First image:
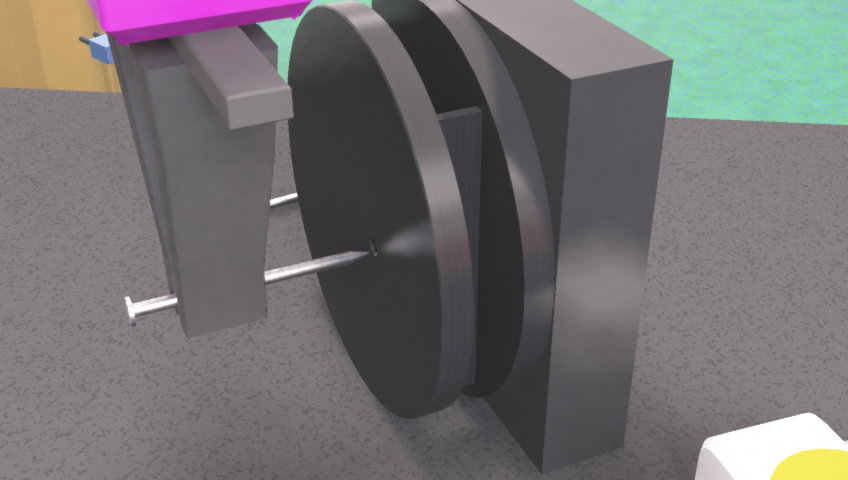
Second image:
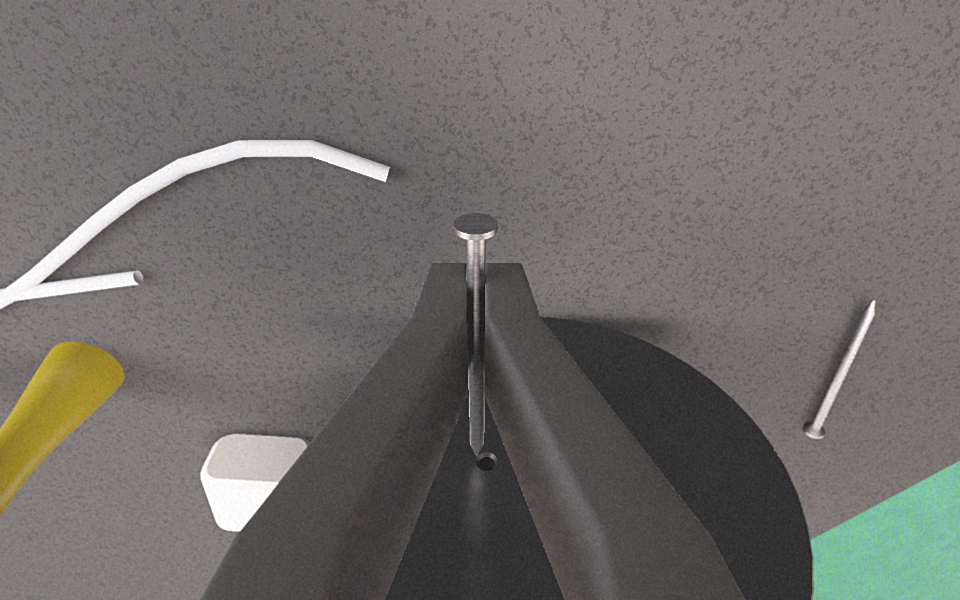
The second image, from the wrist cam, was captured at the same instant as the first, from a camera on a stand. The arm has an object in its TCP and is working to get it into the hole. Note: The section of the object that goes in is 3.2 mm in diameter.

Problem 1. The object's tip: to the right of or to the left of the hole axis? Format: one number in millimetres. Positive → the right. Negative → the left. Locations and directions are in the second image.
-2.2

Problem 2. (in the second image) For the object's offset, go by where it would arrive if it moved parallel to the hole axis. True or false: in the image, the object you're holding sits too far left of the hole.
True

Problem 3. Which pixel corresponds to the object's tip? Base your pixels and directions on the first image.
(368, 252)

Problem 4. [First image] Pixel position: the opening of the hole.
(373, 246)

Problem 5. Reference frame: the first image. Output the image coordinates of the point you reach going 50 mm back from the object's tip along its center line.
(169, 301)

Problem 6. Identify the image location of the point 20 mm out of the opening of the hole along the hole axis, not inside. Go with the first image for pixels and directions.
(297, 264)

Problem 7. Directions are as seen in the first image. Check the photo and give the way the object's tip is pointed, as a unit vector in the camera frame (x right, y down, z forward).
[0.91, -0.22, 0.34]

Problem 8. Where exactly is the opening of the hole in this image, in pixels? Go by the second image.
(486, 461)

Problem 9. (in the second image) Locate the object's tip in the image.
(477, 455)

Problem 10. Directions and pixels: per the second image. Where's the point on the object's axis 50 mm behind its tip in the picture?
(476, 273)

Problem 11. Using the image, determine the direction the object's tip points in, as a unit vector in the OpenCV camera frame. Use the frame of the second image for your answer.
[0.00, 0.80, 0.61]

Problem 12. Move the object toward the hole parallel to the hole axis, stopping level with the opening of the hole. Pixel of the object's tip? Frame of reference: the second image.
(477, 461)

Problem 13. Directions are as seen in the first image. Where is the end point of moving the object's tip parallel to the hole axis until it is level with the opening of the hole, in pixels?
(376, 251)
